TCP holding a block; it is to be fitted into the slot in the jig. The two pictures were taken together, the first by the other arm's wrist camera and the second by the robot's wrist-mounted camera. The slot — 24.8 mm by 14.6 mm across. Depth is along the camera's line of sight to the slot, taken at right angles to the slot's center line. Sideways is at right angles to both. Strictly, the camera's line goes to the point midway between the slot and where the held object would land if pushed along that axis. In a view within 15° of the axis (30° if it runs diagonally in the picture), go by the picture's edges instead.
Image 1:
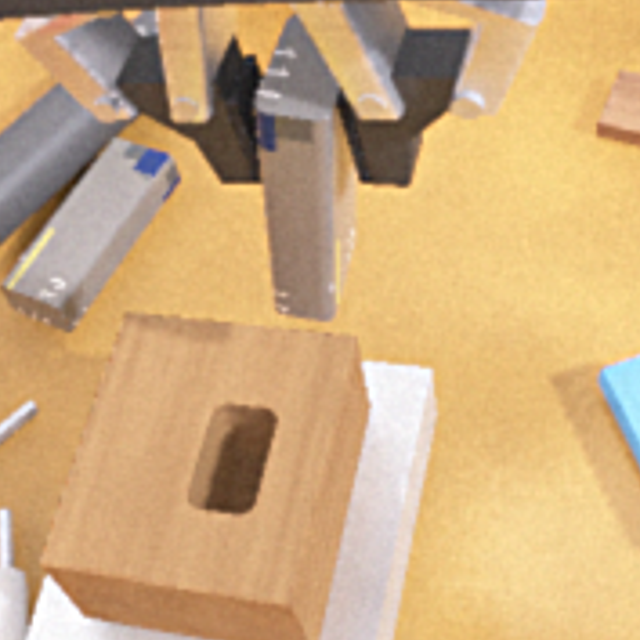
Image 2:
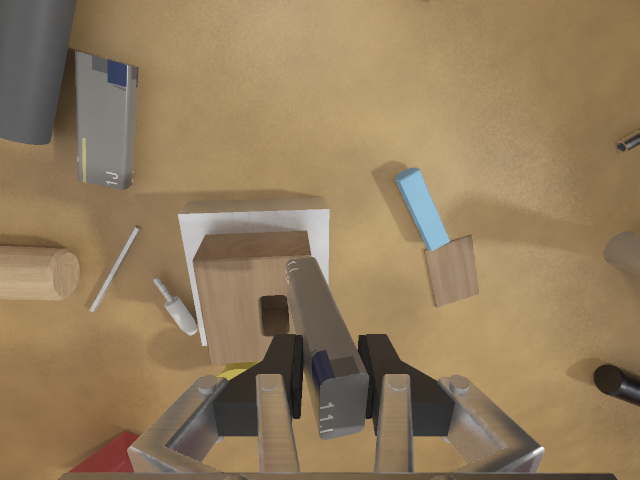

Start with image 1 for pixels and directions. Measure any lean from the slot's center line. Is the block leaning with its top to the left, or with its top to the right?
Top to the right

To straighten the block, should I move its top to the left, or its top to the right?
Top to the left

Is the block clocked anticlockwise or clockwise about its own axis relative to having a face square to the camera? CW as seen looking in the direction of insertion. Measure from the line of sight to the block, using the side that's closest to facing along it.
clockwise

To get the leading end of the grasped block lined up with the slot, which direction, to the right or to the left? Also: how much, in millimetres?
27.3 mm left

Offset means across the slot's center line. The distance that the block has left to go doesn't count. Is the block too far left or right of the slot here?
right

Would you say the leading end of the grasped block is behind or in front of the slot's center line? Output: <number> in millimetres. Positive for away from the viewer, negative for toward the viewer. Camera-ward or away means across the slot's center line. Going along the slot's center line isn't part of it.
21.6

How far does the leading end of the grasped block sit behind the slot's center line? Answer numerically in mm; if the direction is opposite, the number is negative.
21.6

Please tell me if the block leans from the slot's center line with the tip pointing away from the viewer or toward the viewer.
away

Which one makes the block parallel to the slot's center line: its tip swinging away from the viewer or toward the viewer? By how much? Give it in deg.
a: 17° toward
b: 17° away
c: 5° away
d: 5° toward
d

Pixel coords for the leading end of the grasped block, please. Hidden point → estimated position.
(315, 271)

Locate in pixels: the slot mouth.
(232, 457)

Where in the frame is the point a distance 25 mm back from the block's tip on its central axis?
(312, 193)

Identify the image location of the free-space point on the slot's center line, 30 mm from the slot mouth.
(198, 377)

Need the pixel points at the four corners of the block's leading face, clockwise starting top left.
(298, 221), (358, 231), (333, 324), (271, 313)

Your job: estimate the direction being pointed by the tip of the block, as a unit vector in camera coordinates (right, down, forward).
[-0.13, 0.49, 0.86]

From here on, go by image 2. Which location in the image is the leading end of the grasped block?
(302, 282)

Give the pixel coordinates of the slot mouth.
(274, 316)

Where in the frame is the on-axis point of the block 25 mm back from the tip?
(315, 323)

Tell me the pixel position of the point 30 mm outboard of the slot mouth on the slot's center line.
(272, 361)

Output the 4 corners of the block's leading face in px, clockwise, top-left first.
(285, 259), (317, 256), (317, 303), (287, 307)

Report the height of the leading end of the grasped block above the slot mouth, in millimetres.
21.7

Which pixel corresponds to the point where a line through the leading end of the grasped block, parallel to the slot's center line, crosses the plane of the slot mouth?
(299, 257)

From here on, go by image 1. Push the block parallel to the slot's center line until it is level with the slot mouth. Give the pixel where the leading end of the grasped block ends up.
(330, 333)

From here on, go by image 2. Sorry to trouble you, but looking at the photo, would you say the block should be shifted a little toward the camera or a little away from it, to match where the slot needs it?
away

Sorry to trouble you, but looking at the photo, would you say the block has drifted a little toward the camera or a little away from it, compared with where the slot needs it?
toward
